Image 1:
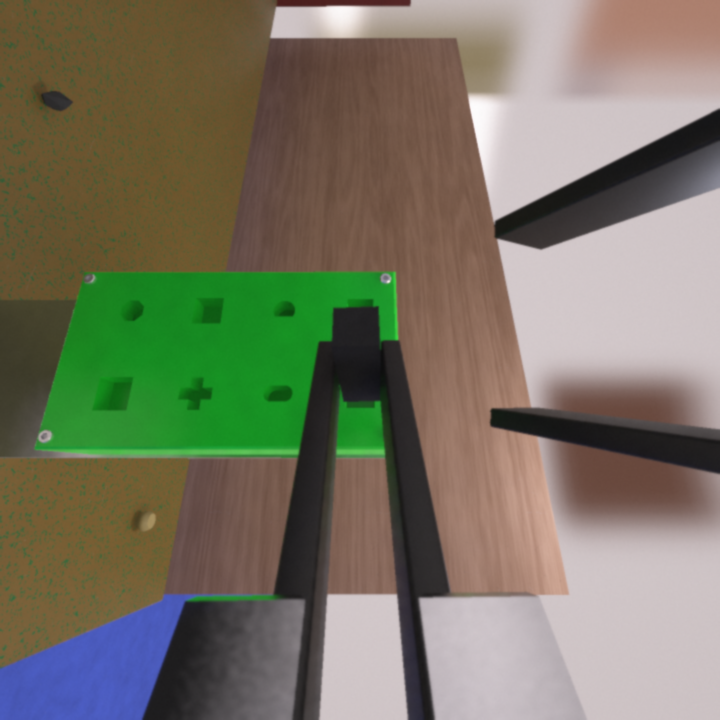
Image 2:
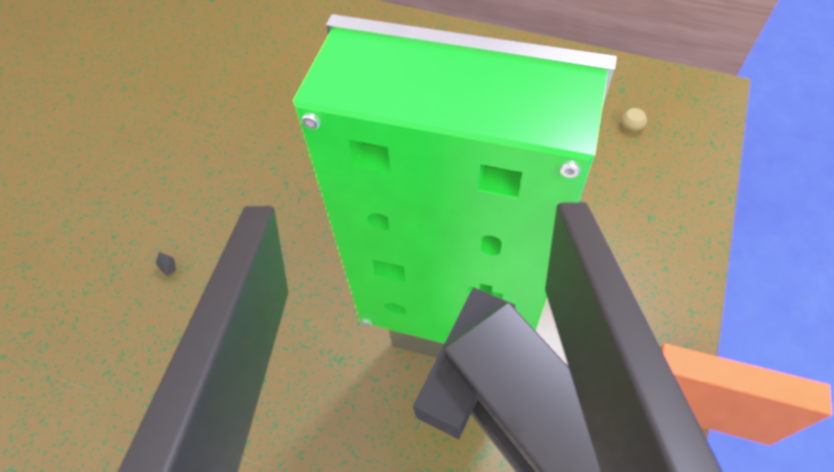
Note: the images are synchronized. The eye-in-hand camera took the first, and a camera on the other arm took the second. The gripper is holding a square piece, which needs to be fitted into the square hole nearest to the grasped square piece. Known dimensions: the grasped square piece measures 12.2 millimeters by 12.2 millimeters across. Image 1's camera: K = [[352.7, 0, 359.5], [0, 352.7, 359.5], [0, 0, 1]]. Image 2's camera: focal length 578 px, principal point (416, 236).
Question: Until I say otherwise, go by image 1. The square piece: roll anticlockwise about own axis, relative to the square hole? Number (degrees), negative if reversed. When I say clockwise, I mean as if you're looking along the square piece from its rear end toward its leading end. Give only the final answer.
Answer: 1
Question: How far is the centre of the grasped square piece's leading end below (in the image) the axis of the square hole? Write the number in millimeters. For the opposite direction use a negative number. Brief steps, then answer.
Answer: Leading end at (361, 385), square hole at (360, 393)
Gap along the axis ≈ 42.0 mm
Pushed straight in, it lands at (361, 408)
Its miss has a component of 14.7 px toward the bottom of the picture
Scale that way ≈ 2.15 px/mm
Offset = 14.7 / 2.15 = 6.8 mm
Final answer: 6.8
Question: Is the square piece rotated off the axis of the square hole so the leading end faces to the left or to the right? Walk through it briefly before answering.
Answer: Leading end at (361, 385)
30 mm back along its center line: (356, 336)
If it were straight, that would be at (361, 356)
The difference has a component of 4.8 px to the left
At about 3.78 px/mm, that's 4.8 / 3.78 = 1.3 mm
Its rear end leans asin(1.3 / 30) = 2° that way, so its leading end points to the right
Final answer: right
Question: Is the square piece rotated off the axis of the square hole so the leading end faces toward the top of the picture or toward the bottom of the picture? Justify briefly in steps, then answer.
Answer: Leading end at (361, 385)
30 mm back along its center line: (356, 336)
If it were straight, that would be at (361, 356)
The difference has a component of 21.1 px toward the top of the picture
At about 3.54 px/mm, that's 21.1 / 3.54 = 6.0 mm
Its rear end leans asin(6.0 / 30) = 12° that way, so its leading end points toward the bottom of the picture
Final answer: down
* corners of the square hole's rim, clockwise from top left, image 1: (346, 380), (374, 380), (374, 407), (346, 407)
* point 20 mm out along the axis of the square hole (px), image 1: (360, 382)
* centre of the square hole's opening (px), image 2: (499, 181)
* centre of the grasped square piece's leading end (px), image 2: (493, 304)
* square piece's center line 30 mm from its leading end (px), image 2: (445, 405)
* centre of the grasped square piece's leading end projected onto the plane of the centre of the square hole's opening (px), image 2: (521, 185)
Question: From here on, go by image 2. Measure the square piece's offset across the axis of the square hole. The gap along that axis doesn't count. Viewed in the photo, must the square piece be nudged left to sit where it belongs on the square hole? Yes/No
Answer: Yes
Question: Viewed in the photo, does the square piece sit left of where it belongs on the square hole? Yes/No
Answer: No
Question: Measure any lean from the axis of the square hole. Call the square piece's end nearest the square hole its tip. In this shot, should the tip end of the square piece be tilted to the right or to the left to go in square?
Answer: It should be tilted to the left.
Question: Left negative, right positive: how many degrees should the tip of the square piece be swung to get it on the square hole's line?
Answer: -11°
